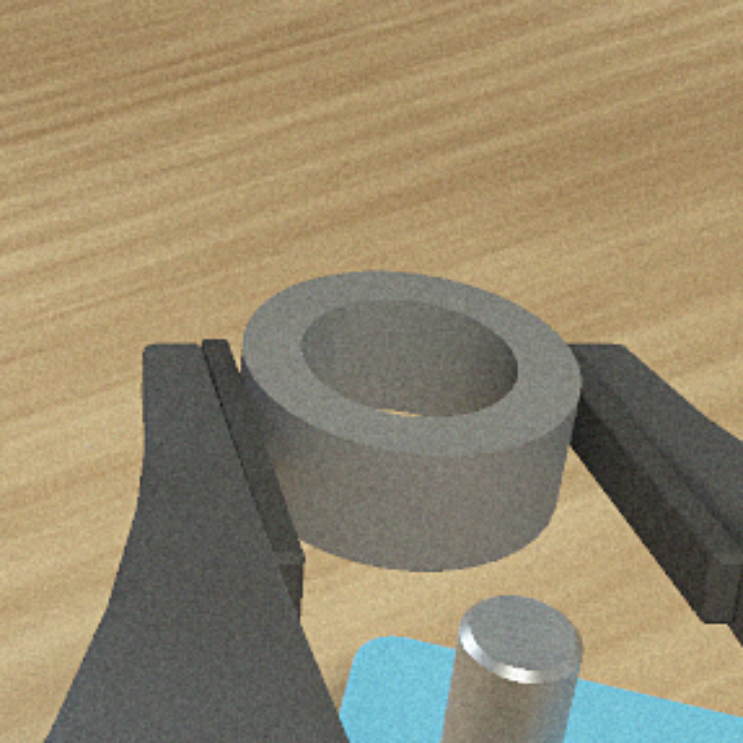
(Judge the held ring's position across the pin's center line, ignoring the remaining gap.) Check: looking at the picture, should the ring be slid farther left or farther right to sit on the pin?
Farther right
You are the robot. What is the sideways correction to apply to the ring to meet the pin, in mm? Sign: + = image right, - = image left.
+12.4 mm
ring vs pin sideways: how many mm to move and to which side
12.4 mm, right
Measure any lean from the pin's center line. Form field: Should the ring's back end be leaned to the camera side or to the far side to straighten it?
The back end should be leaned 3° to the camera side.
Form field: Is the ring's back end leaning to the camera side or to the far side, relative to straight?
The back end leans 3° to the far side.
